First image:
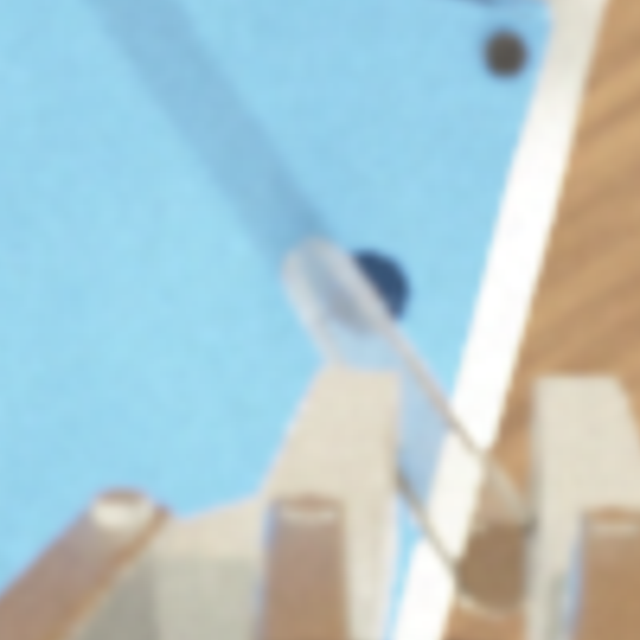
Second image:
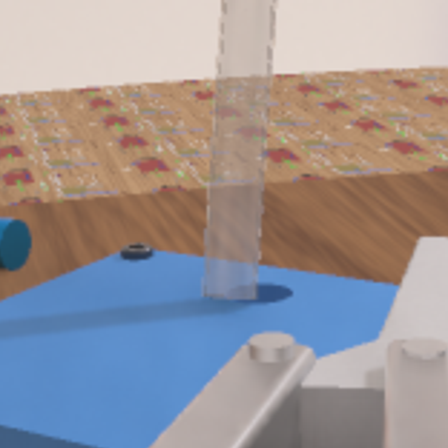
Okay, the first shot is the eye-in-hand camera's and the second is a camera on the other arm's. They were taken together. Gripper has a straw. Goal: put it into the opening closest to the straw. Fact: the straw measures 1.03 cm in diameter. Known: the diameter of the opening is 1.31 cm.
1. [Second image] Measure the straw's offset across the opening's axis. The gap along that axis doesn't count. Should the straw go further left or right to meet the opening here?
right

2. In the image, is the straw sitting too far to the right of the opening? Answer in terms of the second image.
No

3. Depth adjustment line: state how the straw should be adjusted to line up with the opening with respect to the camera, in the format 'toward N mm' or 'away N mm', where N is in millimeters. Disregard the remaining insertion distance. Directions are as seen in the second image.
away 6 mm

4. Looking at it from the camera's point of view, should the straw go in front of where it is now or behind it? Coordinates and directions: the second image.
behind

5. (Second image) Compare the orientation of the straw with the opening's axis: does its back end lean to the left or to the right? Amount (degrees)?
5° right

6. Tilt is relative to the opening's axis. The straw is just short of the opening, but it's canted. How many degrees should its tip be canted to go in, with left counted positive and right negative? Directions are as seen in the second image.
-5°

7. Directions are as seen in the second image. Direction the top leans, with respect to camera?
Away from the camera.

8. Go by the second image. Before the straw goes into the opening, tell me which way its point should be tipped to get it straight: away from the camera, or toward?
Away

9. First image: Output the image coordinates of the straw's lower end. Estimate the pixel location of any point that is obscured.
[316, 273]

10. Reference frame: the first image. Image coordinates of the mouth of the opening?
[367, 293]

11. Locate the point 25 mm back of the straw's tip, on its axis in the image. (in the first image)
[344, 318]

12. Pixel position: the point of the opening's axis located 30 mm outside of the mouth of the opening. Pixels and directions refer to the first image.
[353, 348]

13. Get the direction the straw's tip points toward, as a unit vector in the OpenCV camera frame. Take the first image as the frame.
[-0.18, -0.42, 0.89]

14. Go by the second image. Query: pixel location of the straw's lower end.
[229, 296]

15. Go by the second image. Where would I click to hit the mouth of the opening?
[258, 293]

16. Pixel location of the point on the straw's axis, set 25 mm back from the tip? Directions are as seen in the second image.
[237, 164]

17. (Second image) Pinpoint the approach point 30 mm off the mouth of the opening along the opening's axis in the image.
[255, 140]

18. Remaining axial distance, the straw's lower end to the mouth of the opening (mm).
1 mm

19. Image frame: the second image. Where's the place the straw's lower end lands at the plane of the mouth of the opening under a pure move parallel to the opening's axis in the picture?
[229, 303]

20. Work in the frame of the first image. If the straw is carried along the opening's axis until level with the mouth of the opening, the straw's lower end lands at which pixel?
[317, 271]

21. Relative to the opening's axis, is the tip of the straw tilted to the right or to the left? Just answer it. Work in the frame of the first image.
Left

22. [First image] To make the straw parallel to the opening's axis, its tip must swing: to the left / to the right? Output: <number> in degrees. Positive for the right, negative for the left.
14
